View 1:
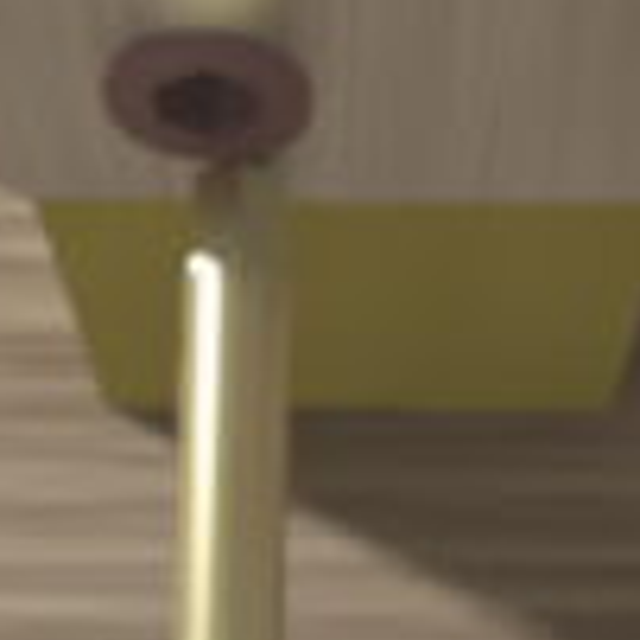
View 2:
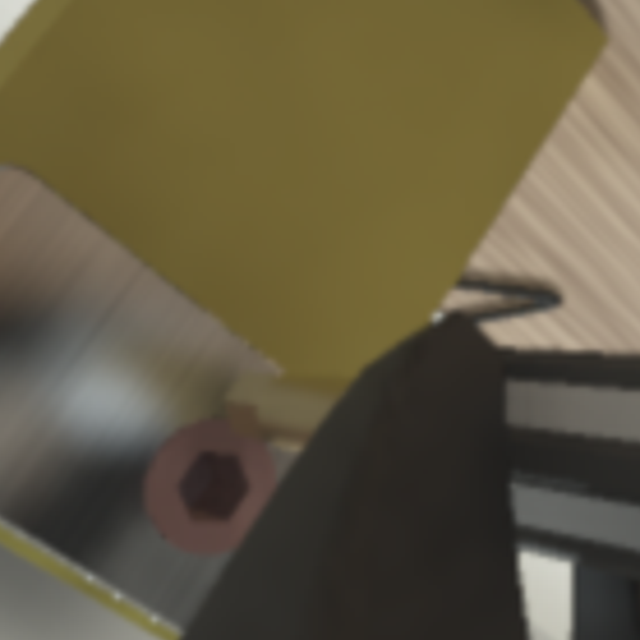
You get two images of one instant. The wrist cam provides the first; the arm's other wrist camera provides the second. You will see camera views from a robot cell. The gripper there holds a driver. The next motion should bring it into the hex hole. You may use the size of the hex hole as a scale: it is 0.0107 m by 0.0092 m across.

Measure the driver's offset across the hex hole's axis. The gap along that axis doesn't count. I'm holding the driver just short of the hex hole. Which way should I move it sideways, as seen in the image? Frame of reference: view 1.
Left.
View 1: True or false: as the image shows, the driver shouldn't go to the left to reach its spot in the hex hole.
False
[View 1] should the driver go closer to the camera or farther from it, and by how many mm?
closer to the camera, 12 mm
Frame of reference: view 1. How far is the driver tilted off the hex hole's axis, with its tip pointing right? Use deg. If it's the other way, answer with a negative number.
0
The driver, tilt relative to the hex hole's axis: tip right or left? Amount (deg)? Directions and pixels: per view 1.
0°
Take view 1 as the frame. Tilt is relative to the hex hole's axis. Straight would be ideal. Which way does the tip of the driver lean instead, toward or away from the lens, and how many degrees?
Toward the lens, 3°
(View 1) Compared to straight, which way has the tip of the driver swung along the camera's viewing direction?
Toward the camera
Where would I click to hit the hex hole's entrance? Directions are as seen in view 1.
(208, 105)
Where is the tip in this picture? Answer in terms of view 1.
(241, 181)
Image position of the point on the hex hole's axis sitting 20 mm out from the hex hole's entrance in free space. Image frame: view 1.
(203, 326)
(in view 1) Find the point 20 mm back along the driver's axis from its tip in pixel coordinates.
(235, 392)
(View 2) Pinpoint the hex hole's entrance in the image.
(214, 487)
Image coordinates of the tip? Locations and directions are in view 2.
(253, 405)
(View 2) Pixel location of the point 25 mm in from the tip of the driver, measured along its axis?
(354, 419)
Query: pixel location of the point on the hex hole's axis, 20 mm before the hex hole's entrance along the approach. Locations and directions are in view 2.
(285, 512)
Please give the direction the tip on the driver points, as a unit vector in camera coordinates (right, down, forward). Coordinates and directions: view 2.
[-0.63, -0.03, 0.77]
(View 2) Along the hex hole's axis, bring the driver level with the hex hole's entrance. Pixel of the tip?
(252, 404)
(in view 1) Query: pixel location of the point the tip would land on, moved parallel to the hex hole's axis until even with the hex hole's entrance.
(241, 178)
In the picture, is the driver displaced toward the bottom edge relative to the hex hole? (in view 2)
No
